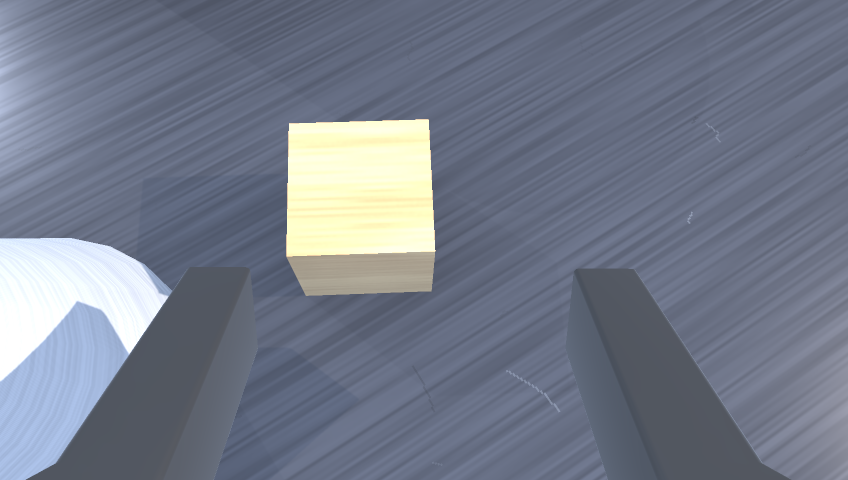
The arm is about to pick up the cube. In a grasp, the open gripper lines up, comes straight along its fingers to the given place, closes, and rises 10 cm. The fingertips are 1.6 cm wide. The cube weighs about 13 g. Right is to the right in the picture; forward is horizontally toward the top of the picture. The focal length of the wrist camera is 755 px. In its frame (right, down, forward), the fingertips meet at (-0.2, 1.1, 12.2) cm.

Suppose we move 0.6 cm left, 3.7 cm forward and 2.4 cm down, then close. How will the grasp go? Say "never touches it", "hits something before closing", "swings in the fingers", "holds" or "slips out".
holds

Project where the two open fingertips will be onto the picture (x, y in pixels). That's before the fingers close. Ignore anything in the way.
(261, 163) and (506, 165)
